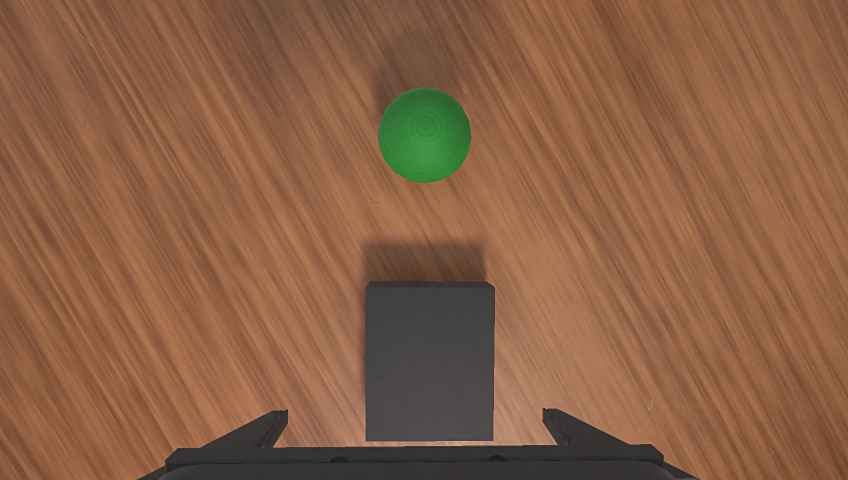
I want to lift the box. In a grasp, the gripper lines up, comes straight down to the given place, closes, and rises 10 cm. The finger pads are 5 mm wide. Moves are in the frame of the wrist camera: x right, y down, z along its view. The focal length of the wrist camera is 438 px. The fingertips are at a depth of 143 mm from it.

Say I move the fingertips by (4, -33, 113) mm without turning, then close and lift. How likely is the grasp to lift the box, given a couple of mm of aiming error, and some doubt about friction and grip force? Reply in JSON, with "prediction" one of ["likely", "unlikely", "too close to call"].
{"prediction": "too close to call"}
